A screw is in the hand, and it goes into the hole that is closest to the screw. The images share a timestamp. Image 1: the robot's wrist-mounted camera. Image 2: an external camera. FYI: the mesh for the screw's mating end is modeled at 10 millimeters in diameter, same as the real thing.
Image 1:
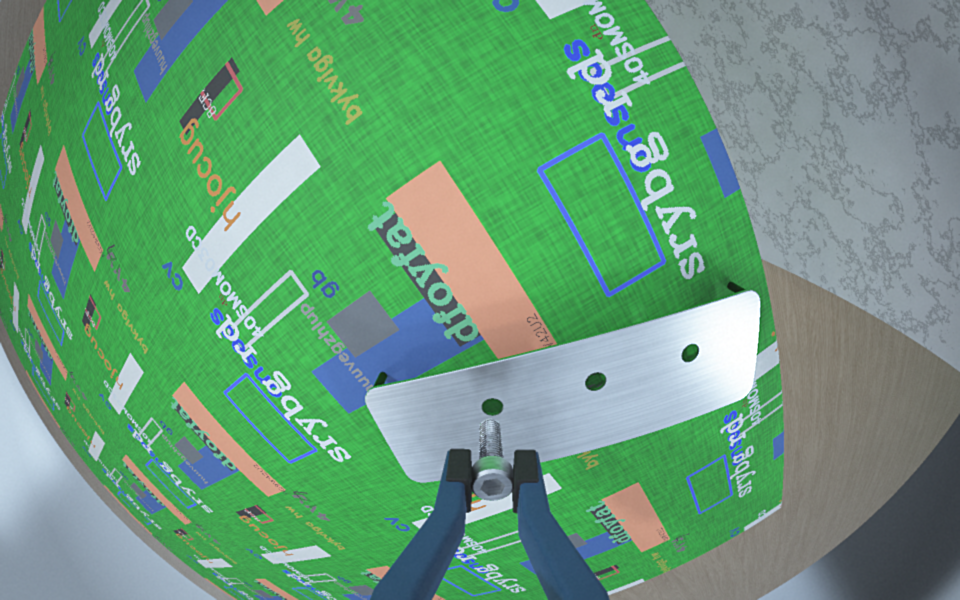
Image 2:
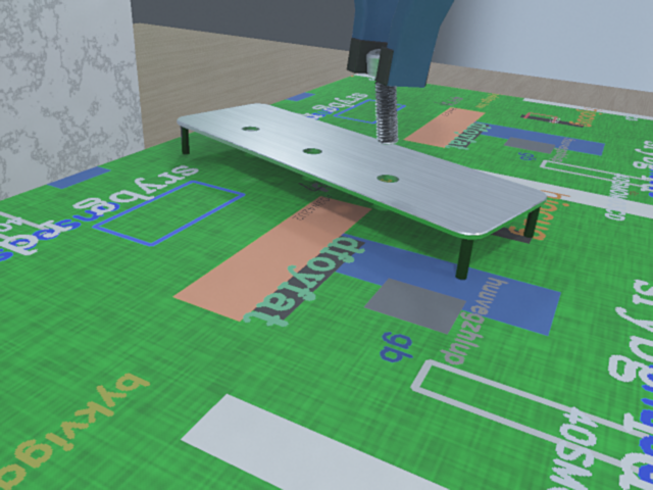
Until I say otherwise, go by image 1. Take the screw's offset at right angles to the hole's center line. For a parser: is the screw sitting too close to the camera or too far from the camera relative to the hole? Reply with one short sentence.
It is too close to the camera.

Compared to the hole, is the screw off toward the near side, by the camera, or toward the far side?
Toward the near side, 3.5 mm.

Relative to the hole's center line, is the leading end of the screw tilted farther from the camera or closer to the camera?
Farther

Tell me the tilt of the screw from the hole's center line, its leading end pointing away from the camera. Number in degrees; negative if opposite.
+8

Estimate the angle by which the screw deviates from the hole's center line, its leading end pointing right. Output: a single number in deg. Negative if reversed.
-1
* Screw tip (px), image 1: (489, 427)
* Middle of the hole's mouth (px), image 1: (492, 407)
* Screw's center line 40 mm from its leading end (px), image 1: (492, 486)
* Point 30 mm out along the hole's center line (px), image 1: (492, 448)
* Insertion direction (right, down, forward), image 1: [0.00, -0.37, 0.93]
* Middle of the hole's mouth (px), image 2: (387, 178)
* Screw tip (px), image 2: (387, 141)
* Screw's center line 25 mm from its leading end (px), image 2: (385, 87)
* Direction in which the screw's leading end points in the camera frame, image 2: [0.09, 0.86, 0.50]
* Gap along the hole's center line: 19.5 mm
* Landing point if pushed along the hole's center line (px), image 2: (383, 180)
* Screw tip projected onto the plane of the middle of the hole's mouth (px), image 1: (489, 401)
